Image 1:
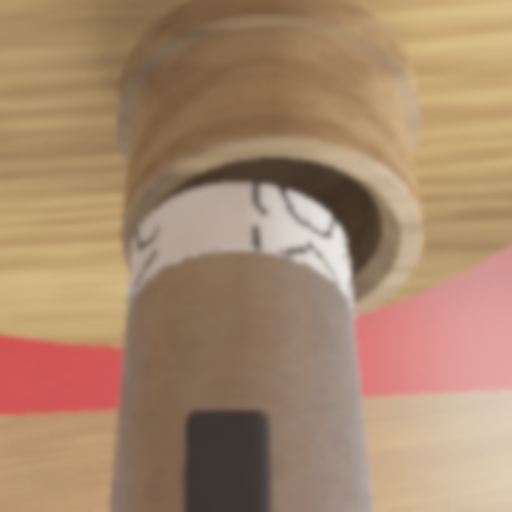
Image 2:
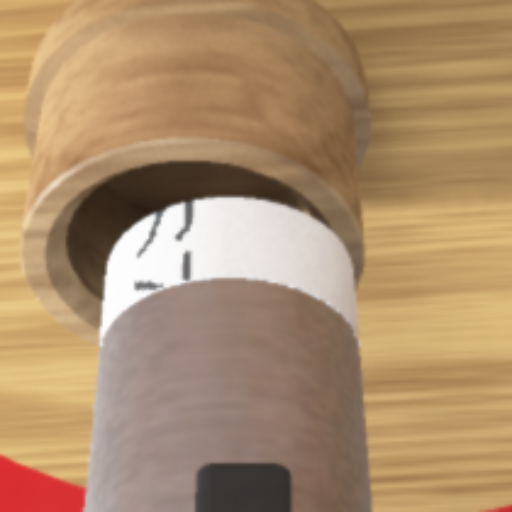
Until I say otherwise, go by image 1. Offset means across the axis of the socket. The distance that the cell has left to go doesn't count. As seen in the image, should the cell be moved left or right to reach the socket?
Right
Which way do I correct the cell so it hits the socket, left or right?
right
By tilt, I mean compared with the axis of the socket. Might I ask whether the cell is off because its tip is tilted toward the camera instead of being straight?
No
